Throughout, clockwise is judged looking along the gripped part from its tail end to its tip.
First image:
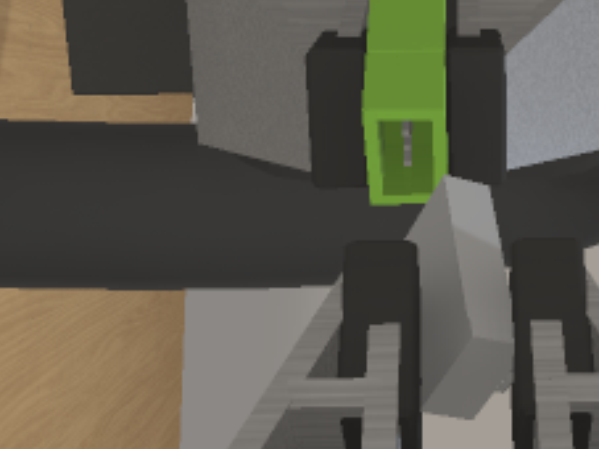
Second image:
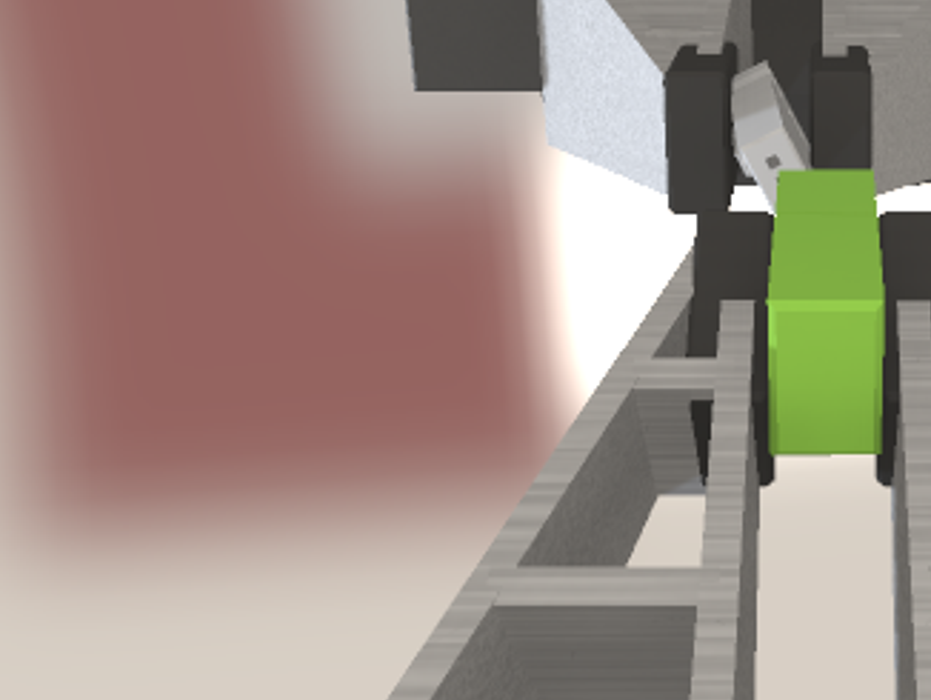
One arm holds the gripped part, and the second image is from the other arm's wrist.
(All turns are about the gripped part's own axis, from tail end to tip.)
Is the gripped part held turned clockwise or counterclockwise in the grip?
Clockwise

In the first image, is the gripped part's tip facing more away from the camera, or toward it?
Away

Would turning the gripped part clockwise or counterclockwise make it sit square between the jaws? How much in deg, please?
Counterclockwise, 26°
